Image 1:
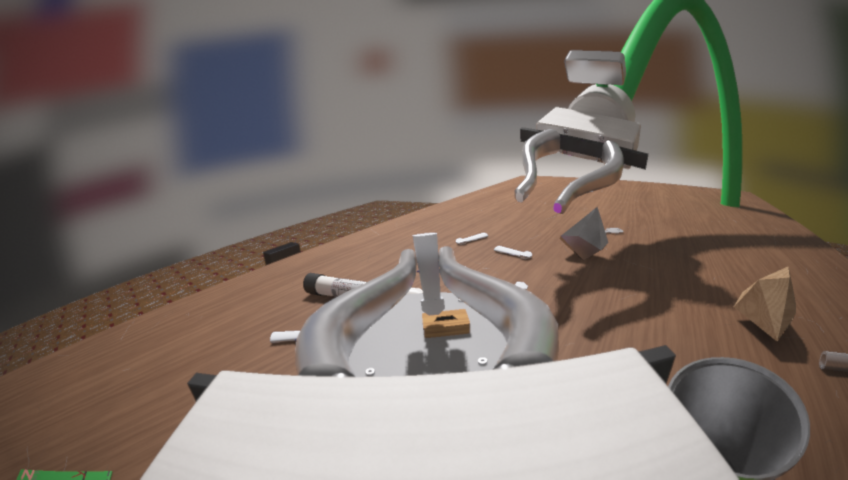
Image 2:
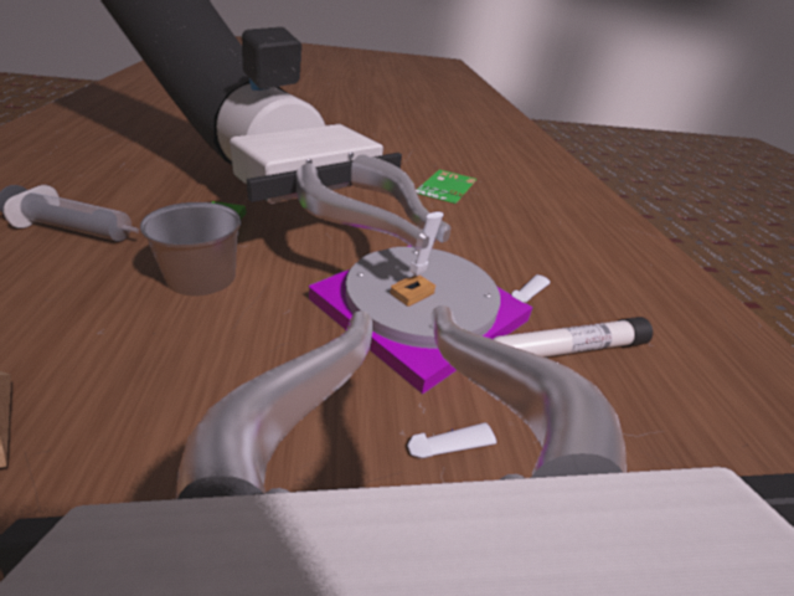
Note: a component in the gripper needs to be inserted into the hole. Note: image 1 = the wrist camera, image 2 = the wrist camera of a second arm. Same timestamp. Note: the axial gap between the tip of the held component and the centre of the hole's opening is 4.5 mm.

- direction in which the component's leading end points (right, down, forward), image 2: [-0.20, 0.75, 0.63]
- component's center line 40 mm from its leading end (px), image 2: [434, 217]
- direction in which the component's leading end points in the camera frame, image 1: [0.12, 0.98, 0.17]
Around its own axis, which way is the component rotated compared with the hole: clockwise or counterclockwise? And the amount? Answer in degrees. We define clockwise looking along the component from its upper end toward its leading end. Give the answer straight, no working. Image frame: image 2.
clockwise, 3.7 degrees
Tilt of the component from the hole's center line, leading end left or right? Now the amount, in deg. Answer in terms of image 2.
left, 6.2 degrees
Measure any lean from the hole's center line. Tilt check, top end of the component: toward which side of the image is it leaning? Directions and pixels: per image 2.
Right
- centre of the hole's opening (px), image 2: [413, 285]
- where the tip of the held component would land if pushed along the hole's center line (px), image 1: [434, 322]
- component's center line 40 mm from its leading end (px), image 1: [425, 237]
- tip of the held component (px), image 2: [417, 274]
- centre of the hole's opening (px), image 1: [445, 318]
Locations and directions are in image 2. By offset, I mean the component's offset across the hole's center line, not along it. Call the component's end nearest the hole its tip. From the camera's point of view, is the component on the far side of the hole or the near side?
The far side
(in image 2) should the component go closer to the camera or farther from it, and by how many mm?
closer to the camera, 6.3 mm
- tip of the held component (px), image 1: [434, 314]
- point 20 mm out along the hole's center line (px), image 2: [417, 257]
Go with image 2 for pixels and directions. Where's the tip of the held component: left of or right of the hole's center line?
right
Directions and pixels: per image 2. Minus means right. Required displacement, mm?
1.4 mm
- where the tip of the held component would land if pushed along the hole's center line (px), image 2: [416, 280]
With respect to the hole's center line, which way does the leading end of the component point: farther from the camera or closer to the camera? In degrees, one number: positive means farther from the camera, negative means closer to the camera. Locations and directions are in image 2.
2.8
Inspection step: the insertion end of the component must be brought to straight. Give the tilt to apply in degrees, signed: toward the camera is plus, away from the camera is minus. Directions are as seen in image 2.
2.8°
